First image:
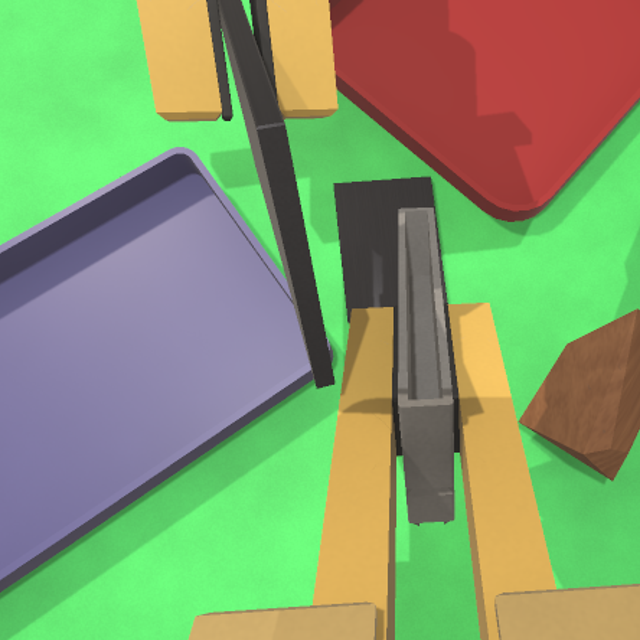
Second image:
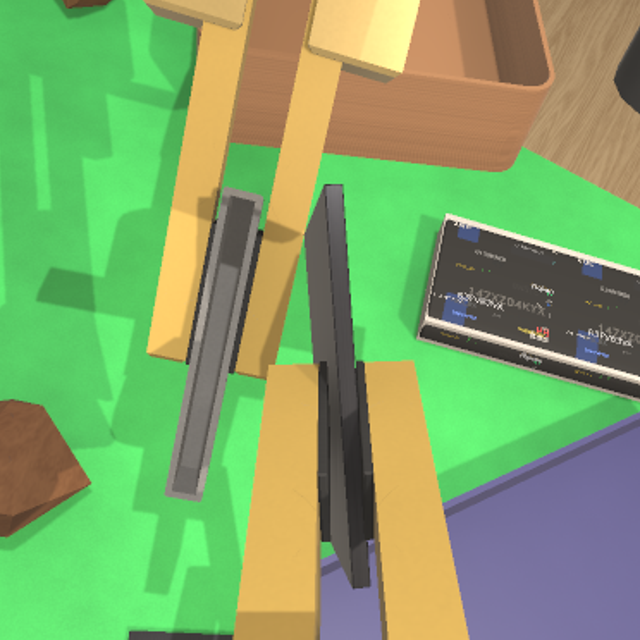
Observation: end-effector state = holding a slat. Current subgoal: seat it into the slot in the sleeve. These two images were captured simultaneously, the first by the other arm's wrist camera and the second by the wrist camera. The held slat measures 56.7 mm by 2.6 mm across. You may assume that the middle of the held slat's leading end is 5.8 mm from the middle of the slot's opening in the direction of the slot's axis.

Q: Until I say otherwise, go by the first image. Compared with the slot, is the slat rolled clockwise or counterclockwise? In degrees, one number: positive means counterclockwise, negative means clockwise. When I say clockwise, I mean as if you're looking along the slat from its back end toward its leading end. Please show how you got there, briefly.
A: Across its leading end, its midline runs from [281, 260] to [297, 256]
Matched to the slot, that would run from [281, 258] to [297, 258]
So it's rolled about 16° counterclockwise
=> +16
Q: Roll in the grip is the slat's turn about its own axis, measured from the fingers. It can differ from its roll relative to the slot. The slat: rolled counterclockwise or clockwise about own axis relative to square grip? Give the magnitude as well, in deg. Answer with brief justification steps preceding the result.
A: Across its leading end, its midline runs from [281, 260] to [297, 256]
Square in the fingers, that would run from [281, 260] to [297, 257]
So it's rolled about 2° counterclockwise
=> 2° counterclockwise
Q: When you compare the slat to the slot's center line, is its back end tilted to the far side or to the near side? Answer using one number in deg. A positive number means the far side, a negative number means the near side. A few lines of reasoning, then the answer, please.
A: If it were straight, the slat would be seen about 62° from end-on
It's seen about 50° from end-on
Its back end leans 62 - 50 = 12° to the near side, so its leading end points to the far side
=> -12
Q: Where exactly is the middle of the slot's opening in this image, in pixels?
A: [419, 284]
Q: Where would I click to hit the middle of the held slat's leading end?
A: [289, 258]
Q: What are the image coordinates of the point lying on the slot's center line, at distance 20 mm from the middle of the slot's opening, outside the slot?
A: [414, 172]
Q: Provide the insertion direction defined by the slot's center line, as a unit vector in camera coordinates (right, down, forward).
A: [0.01, 0.79, 0.61]
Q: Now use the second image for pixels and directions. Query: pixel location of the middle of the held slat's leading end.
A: [321, 384]
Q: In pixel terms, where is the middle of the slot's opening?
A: [211, 351]
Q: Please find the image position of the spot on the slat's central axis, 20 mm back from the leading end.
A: [333, 386]
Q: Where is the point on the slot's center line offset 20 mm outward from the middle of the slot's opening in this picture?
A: [203, 373]
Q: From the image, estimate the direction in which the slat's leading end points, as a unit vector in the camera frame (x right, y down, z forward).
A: [-0.18, -0.05, 0.98]
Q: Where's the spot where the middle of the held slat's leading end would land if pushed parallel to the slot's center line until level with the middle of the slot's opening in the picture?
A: [319, 377]
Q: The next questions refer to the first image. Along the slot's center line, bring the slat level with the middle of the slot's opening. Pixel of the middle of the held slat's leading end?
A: [294, 288]
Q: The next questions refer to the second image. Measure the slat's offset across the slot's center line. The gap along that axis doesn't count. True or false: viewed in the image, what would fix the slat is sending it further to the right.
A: False
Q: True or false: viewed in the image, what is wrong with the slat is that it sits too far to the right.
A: True
